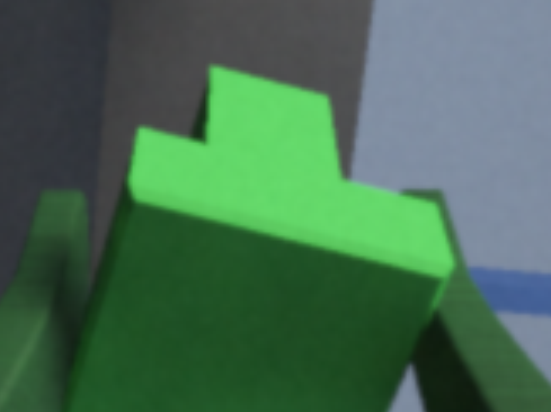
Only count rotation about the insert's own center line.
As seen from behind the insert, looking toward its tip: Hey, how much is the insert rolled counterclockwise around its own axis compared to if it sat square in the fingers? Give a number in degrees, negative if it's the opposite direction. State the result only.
-17
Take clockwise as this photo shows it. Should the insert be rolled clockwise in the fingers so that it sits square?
no
